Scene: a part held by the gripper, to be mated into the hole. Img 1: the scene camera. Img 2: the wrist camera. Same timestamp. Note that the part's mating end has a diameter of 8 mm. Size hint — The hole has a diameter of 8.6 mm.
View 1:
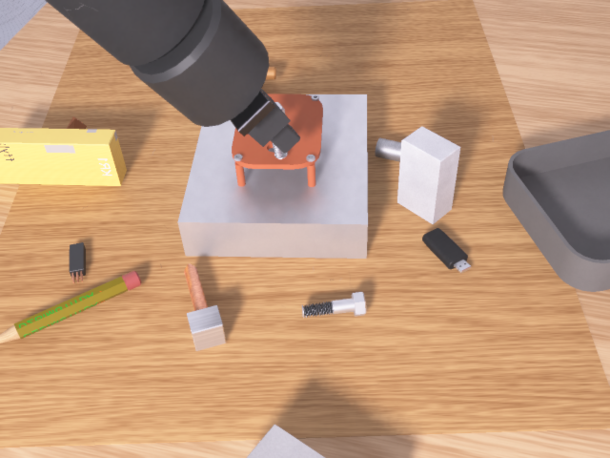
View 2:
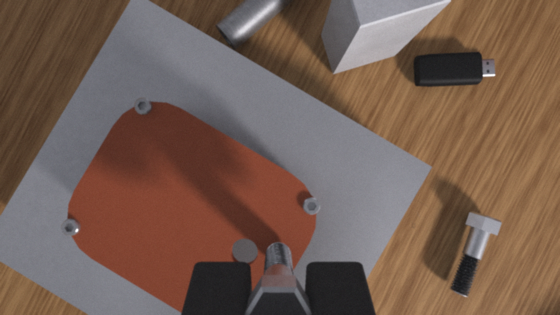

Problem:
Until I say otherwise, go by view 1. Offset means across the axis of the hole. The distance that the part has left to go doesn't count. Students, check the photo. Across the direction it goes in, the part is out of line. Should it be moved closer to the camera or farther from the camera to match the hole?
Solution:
Farther
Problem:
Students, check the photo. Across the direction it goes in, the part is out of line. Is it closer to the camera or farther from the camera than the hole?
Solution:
Closer
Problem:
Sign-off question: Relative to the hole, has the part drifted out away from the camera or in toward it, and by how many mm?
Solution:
In toward the camera, 9.9 mm
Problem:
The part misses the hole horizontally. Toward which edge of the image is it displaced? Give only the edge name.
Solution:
right
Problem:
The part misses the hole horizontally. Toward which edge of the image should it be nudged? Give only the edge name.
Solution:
left
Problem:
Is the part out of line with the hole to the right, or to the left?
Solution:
right
